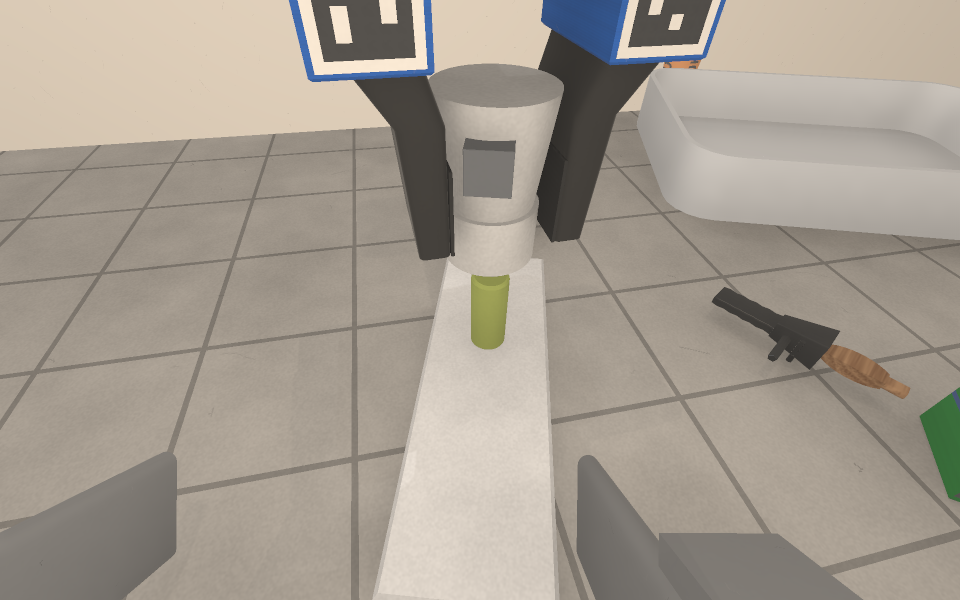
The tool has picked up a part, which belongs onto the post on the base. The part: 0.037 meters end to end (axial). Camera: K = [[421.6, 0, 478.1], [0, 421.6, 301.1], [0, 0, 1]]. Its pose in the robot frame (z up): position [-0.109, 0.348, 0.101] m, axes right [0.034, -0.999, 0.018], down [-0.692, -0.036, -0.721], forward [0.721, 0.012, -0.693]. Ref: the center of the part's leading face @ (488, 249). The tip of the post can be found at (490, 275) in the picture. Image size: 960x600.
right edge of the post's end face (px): (506, 276)
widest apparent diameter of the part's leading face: 88 px
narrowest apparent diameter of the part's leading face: 53 px
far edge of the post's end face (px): (491, 265)
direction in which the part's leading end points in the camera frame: [-0.02, 0.72, 0.69]
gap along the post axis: 10 mm
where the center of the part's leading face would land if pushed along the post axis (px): (487, 279)
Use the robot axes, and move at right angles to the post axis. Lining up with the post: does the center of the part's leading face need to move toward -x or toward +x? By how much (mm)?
+x, 2 mm
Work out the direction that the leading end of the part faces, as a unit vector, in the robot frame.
[0.00, 0.00, -1.00]
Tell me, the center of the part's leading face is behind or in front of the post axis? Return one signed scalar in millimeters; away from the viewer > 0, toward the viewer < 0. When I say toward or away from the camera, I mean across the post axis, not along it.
-2
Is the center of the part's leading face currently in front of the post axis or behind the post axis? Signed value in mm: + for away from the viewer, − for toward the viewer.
-2
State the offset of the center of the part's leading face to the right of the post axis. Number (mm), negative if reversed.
-1
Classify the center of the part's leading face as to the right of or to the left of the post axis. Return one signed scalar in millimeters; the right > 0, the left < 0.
-1
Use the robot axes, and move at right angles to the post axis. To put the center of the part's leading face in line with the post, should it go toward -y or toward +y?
-y
